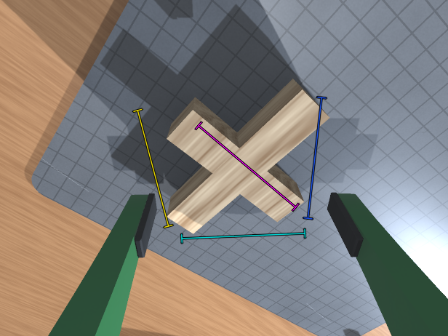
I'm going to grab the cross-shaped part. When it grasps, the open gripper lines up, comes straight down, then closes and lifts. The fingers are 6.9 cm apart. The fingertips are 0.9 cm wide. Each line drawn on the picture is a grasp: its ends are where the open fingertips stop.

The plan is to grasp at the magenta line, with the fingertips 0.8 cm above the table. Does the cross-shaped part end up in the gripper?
No.
